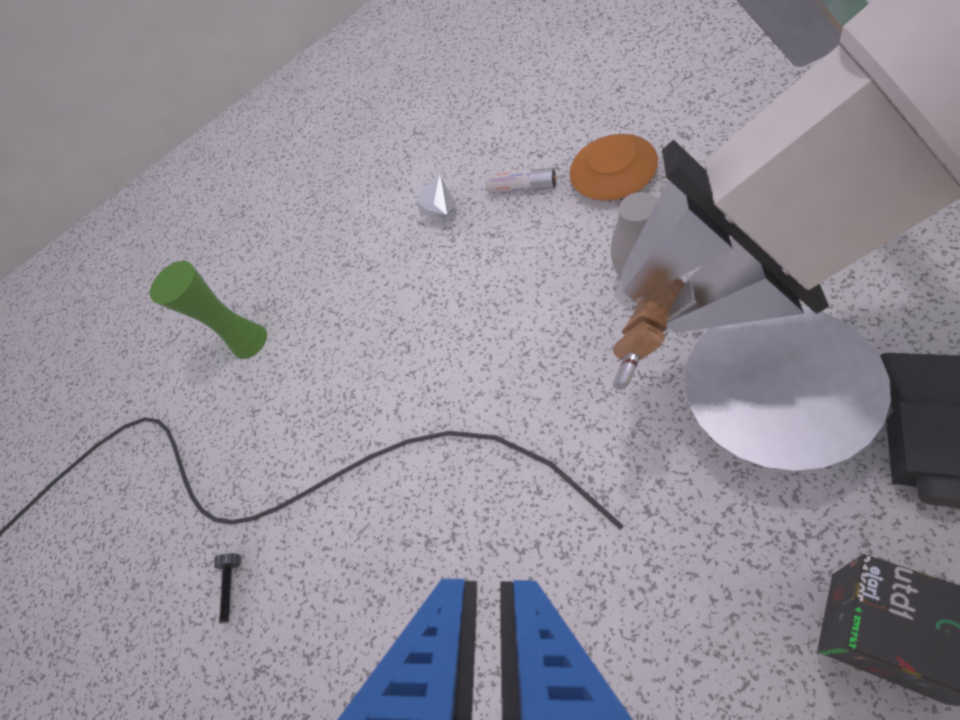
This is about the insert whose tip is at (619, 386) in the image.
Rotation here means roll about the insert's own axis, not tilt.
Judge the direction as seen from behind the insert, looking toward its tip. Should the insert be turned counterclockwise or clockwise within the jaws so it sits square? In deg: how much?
20° counterclockwise
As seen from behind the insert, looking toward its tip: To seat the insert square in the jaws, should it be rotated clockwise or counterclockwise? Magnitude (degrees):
20° counterclockwise
